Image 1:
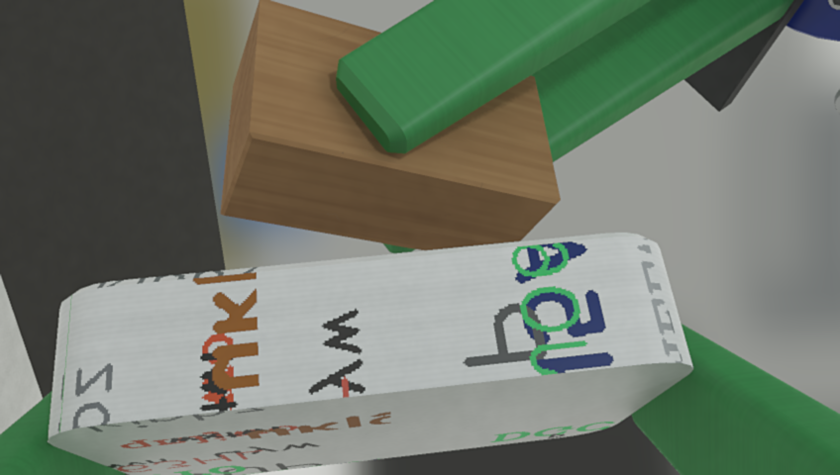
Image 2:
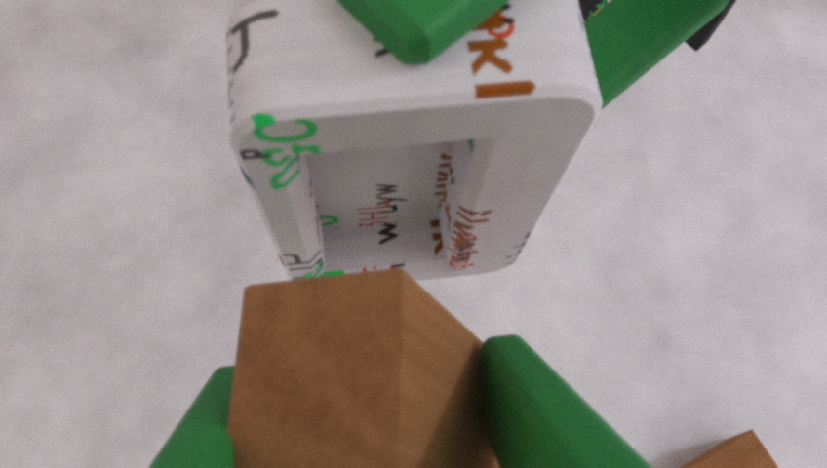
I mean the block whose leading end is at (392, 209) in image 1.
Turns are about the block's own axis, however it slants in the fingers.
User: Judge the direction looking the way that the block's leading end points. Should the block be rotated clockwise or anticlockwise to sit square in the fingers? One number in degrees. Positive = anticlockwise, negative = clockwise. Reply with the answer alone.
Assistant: -22.6
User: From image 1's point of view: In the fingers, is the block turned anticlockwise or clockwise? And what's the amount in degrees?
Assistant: 22.6 degrees clockwise
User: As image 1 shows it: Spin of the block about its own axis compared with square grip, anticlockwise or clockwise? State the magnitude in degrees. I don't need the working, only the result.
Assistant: 22.6 degrees clockwise
